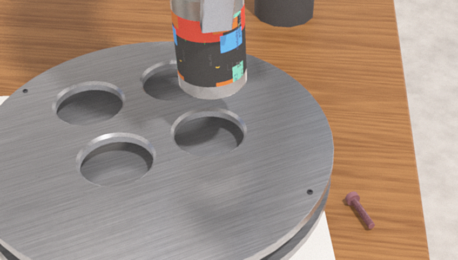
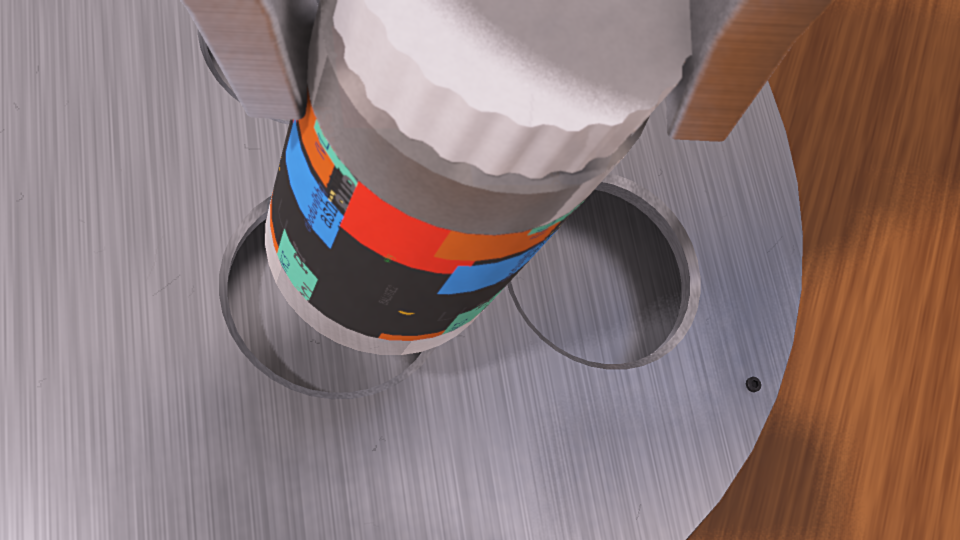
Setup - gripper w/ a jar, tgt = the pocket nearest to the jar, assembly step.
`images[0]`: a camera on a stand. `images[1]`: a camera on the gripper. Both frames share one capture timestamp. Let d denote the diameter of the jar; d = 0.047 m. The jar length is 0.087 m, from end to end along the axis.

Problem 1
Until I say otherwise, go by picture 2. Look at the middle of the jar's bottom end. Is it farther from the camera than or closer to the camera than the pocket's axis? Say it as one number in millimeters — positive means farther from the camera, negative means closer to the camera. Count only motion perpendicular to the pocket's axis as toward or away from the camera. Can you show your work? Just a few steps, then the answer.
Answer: Picture 2: bottom at [383, 245], pocket at [338, 285]
Picture 1: bottom at [212, 81], pocket at [208, 130]
Let g be the gap along the axis, d the offset away from picture 2's camera, and s the offset to the right in picture 2
s ≈ 5.4 mm
In picture 2 it looks 10.8 mm out along the axis: 0.35 g + 0.94 d - 0.03 s = 10.8
In picture 1 it looks 34.2 mm out along the axis: 0.77 g + 0.08 d + 0.64 s = 34.2
Solving: g = 40.3 mm, d = -3.3 mm
=> -3.3
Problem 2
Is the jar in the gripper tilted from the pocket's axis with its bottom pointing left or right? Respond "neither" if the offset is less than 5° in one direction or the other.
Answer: neither
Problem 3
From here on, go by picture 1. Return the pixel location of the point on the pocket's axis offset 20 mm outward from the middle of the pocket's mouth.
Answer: [208, 109]
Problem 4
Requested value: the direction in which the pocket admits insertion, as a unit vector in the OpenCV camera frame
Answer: [0.01, 0.77, 0.64]
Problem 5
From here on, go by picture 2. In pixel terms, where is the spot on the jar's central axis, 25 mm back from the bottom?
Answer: [413, 190]
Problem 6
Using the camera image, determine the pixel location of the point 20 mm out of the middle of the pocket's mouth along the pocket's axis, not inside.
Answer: [350, 256]
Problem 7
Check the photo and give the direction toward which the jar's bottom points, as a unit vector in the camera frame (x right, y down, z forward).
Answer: [-0.30, 0.37, 0.88]
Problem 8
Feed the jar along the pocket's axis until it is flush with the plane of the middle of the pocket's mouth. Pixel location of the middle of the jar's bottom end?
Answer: [353, 306]
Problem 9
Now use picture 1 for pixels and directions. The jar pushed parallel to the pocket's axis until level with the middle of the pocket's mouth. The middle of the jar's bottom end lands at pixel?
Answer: [214, 126]
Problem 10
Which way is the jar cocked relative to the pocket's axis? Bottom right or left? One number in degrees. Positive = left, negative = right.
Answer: -2
